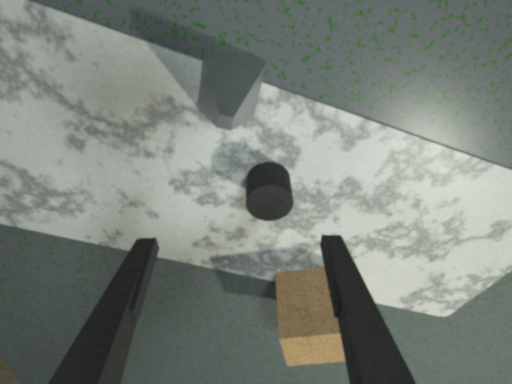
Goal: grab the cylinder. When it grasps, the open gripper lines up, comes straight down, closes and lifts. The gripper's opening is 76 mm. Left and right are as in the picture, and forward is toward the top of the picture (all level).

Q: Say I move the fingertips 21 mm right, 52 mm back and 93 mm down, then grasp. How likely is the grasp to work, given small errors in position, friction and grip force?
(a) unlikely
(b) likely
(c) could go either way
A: b

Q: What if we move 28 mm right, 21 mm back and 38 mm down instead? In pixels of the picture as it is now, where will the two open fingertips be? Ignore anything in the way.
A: (226, 218) and (353, 216)

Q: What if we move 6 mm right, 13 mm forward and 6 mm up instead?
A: (162, 232) and (339, 229)

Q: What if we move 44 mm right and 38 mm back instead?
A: (253, 289) and (393, 286)

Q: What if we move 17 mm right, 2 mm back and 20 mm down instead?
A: (200, 215) and (347, 212)

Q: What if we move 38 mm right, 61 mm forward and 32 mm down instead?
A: (236, 87) and (416, 83)

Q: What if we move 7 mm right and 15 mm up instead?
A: (166, 268) and (342, 266)

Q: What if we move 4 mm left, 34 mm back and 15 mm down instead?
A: (168, 262) and (302, 260)

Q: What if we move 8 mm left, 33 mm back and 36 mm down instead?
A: (168, 233) and (291, 231)
